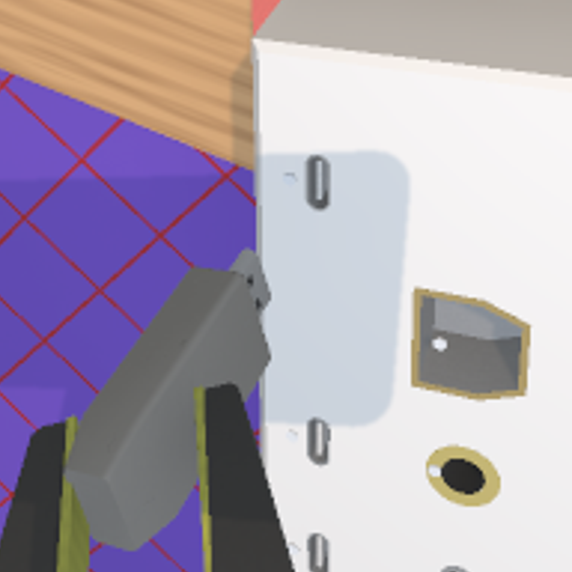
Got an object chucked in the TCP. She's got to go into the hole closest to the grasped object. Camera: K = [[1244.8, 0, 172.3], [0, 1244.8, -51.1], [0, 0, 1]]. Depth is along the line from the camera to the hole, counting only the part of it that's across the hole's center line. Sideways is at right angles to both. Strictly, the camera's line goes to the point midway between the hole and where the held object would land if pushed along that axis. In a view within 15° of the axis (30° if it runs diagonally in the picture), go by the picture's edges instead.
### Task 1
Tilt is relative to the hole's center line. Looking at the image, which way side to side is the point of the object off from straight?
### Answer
Right
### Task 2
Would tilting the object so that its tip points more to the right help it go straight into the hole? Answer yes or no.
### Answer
no
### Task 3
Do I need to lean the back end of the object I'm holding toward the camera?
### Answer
Yes.
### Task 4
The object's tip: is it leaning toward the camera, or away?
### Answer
toward
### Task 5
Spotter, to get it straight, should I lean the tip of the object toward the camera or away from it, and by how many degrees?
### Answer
Away from the camera, 11°
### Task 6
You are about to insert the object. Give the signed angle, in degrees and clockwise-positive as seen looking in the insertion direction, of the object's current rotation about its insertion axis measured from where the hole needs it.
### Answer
-12°
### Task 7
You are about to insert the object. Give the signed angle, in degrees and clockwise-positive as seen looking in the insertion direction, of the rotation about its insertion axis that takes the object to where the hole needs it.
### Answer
+12°
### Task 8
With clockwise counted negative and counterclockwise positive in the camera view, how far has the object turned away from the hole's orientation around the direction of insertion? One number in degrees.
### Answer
+12°
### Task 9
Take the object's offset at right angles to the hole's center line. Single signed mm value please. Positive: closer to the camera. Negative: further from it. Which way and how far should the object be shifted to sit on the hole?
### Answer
-5
